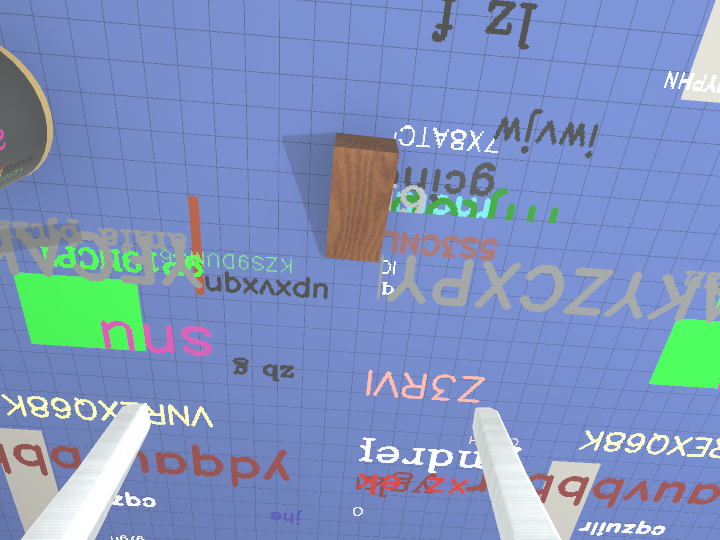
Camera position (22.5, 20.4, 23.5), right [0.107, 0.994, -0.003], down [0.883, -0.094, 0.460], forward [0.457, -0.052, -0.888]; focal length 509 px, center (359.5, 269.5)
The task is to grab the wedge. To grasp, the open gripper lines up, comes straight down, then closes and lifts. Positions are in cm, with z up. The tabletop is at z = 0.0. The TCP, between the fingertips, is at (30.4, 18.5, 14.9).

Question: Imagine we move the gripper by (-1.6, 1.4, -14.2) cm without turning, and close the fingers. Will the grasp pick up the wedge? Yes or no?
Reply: Yes

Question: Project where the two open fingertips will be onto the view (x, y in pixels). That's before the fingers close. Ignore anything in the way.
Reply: (283, 162) and (442, 164)

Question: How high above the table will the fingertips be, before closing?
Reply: 0.7 cm

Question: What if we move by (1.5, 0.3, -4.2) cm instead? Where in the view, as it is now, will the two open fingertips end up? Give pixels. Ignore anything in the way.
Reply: (222, 354) and (457, 357)

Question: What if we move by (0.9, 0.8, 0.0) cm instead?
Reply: (196, 441) and (510, 444)
